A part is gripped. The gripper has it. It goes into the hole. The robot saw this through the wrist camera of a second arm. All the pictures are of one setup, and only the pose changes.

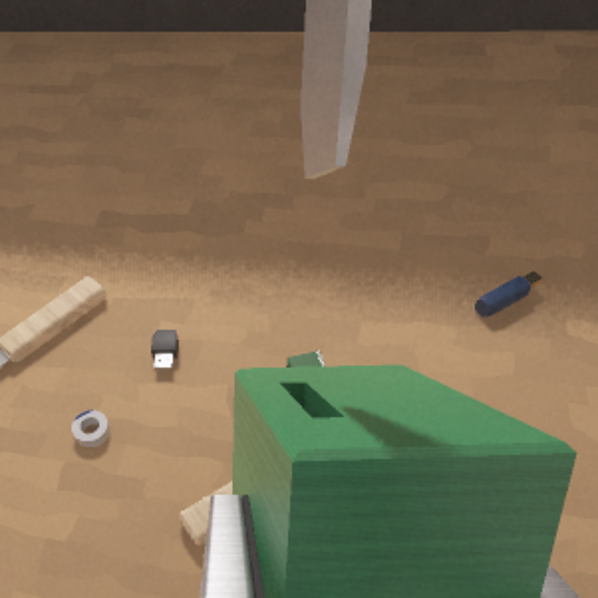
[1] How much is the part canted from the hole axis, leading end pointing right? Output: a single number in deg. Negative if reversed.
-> 0.0

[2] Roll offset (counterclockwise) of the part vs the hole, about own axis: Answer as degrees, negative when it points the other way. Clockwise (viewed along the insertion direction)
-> 0.0

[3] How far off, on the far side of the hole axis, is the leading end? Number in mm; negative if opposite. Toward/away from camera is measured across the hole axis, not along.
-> 0

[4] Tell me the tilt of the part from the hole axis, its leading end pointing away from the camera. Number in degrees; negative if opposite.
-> 0.0

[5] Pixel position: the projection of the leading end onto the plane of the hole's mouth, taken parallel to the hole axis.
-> x=308, y=397

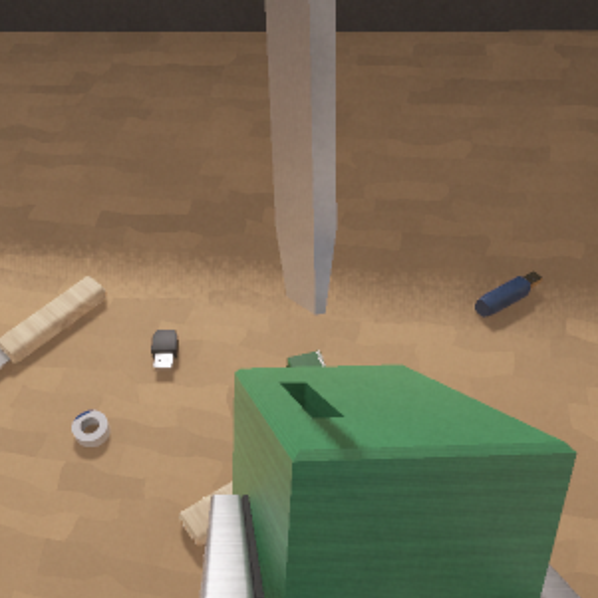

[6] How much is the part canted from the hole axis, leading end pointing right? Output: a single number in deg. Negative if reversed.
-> 5.1

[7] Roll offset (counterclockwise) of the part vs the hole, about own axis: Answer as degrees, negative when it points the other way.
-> 0.9

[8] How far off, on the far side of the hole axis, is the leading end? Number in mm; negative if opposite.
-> -5

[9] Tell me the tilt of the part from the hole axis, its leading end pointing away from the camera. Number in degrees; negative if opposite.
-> 5.2

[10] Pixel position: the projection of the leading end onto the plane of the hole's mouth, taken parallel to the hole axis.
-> x=298, y=408

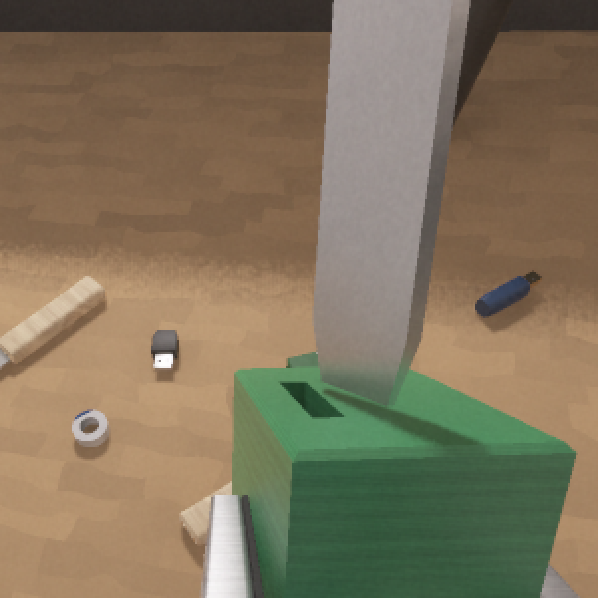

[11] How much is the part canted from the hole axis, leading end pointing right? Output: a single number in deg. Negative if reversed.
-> 0.0

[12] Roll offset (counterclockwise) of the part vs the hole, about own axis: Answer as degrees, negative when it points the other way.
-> 21.8

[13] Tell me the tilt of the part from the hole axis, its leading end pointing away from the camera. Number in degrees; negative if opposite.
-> 2.8

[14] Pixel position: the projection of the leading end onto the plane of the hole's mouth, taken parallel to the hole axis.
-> x=354, y=399

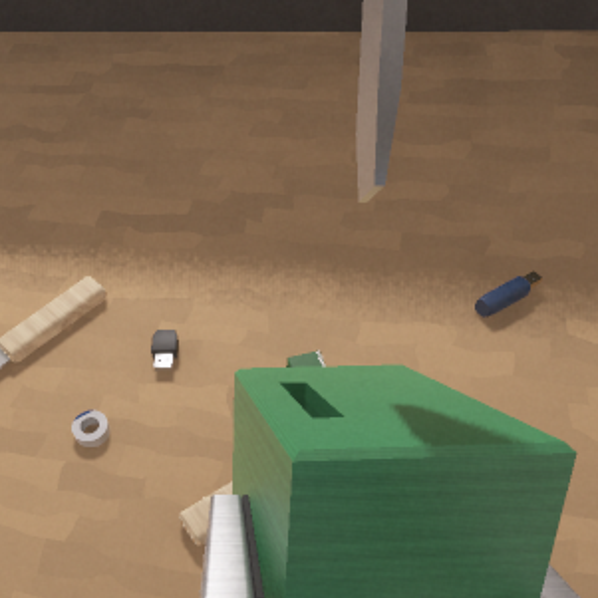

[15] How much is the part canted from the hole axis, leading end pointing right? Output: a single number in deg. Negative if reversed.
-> 1.9

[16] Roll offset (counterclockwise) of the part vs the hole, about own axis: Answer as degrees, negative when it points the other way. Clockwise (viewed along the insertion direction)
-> -11.7

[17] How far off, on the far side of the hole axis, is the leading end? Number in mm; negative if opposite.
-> 1

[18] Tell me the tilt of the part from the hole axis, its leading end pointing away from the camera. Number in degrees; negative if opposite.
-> -3.5

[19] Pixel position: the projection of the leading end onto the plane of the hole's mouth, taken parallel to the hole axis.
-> x=351, y=397

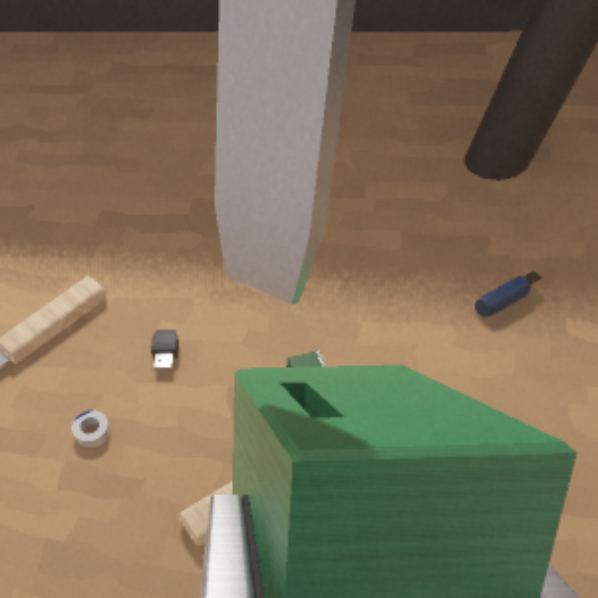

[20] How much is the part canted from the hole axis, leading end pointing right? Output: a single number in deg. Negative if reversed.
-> -2.9

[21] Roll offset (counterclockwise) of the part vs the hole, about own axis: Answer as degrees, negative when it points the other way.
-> 29.5

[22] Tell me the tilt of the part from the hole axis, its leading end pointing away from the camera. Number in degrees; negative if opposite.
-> 14.3

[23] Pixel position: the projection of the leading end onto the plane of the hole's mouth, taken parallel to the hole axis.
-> x=256, y=397

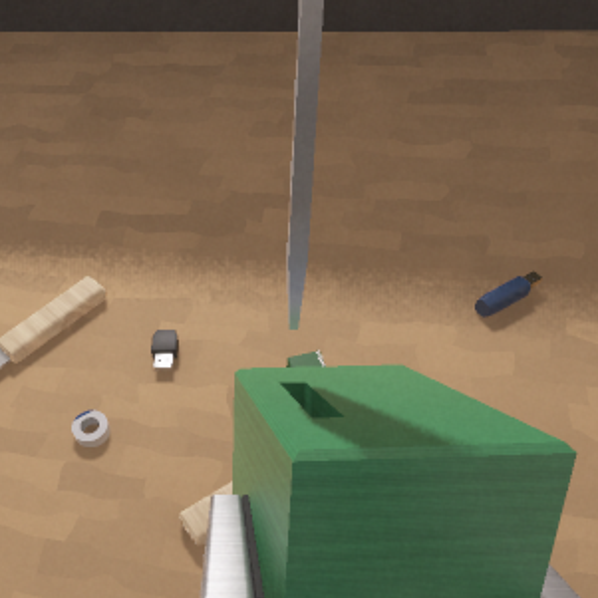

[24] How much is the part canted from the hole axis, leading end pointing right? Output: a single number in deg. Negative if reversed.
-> 0.0

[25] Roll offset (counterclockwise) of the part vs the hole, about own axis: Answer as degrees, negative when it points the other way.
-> -11.7

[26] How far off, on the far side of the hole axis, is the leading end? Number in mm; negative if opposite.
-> 4

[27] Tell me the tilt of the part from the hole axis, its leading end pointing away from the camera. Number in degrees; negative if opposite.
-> 0.0

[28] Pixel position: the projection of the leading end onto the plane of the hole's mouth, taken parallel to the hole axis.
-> x=289, y=390
